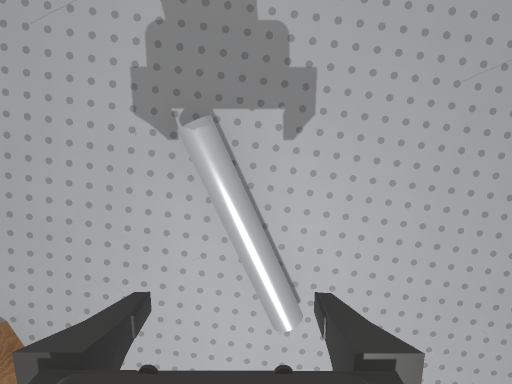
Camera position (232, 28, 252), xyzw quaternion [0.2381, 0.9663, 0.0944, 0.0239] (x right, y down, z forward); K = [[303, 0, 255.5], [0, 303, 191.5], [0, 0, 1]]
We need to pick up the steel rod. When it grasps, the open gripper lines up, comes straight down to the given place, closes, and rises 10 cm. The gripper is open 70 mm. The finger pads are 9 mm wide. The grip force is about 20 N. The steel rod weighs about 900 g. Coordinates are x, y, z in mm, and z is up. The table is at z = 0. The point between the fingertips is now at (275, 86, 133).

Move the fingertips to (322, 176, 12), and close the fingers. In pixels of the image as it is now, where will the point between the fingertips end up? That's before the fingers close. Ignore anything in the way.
(244, 330)

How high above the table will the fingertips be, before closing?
12 mm

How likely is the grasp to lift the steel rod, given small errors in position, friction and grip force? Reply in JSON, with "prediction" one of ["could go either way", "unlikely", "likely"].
{"prediction": "unlikely"}

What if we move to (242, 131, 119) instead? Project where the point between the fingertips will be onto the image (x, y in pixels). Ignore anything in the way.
(337, 330)

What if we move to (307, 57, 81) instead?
(168, 236)
